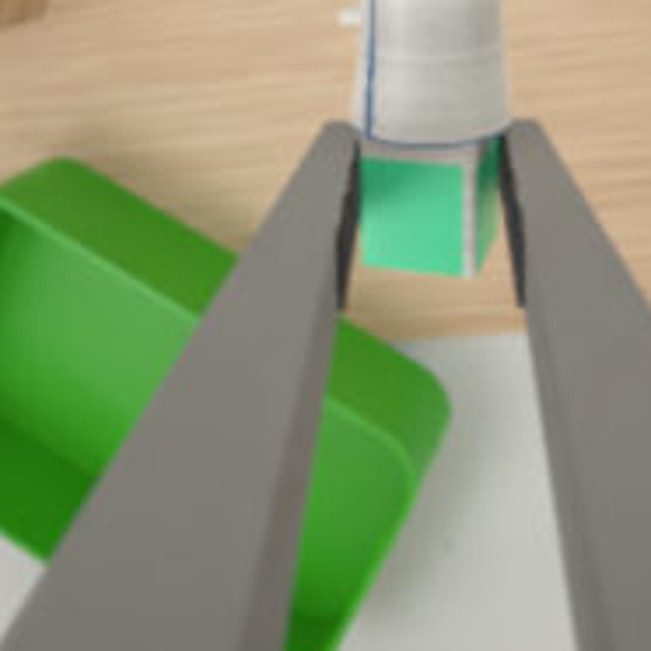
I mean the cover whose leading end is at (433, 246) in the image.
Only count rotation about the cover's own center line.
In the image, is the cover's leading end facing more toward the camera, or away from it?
Away
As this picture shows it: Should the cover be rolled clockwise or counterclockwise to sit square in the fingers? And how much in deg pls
Counterclockwise, 15.3°
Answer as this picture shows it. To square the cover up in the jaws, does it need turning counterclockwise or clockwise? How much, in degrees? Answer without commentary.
Counterclockwise, 15.3°
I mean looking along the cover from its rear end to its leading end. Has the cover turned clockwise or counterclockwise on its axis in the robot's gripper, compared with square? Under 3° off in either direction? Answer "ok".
Clockwise
